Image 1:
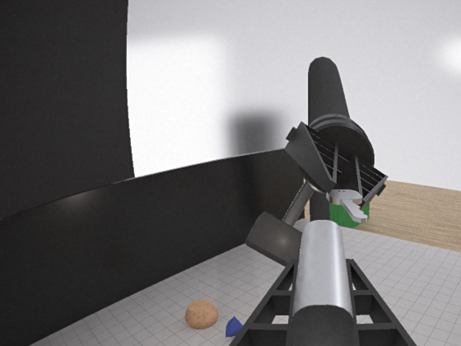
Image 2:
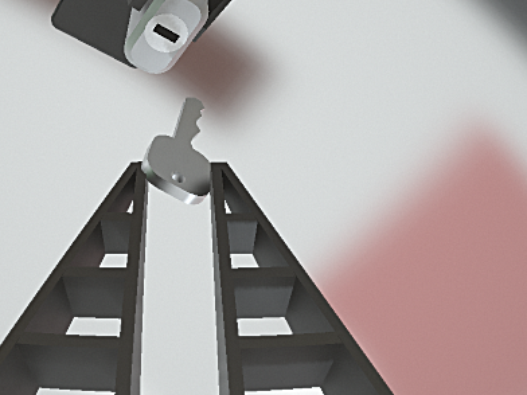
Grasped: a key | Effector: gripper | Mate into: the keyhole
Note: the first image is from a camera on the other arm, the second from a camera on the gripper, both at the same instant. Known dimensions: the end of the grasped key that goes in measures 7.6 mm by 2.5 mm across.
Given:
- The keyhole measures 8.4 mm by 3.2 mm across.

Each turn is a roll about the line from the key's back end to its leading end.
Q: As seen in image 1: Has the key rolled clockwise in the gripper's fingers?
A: no

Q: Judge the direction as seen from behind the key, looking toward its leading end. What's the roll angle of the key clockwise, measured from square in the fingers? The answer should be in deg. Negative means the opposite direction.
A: 29

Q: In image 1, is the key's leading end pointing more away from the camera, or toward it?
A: toward

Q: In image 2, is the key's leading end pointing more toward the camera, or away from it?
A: away

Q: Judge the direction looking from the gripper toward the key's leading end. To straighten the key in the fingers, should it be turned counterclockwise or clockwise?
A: counterclockwise
